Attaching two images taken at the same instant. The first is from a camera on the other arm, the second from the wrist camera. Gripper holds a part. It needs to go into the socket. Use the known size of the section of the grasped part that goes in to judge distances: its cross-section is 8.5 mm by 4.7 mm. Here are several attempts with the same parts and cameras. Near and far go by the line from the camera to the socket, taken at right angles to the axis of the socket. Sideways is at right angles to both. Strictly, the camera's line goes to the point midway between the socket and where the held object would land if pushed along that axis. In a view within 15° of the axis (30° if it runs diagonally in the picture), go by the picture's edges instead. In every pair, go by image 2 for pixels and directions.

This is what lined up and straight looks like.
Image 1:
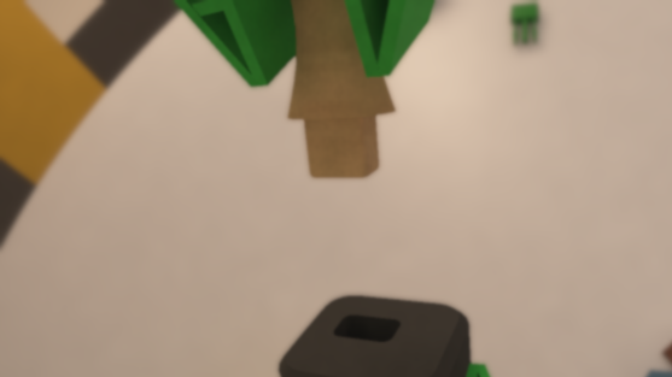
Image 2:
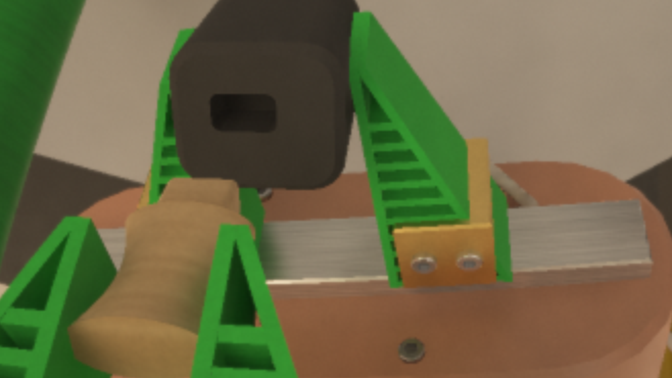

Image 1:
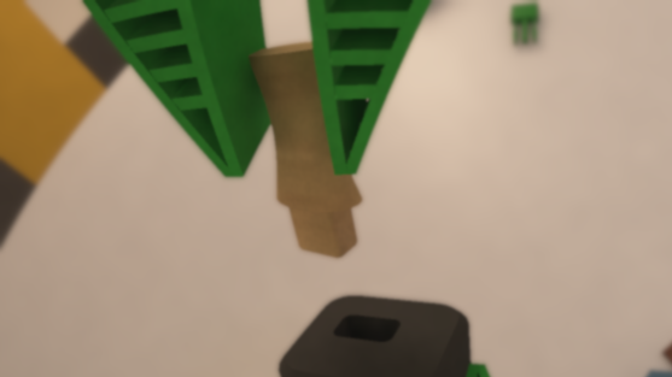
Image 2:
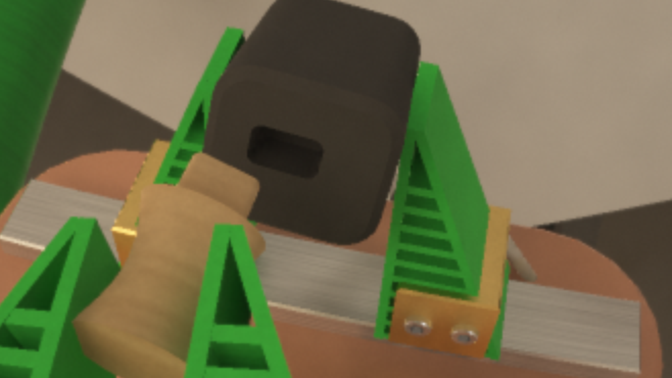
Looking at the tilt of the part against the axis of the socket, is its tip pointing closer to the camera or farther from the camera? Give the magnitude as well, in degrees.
7 deg closer

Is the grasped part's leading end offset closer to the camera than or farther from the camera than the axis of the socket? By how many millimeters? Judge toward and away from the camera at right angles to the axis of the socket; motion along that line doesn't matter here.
0.6 mm closer

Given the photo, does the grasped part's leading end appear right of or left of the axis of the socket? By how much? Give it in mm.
5.3 mm left

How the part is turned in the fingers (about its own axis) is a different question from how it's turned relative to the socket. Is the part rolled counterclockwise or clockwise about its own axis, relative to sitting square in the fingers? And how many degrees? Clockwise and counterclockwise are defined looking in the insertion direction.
26 deg clockwise

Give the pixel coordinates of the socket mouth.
[284, 152]

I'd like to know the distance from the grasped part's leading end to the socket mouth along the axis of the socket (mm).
12.2
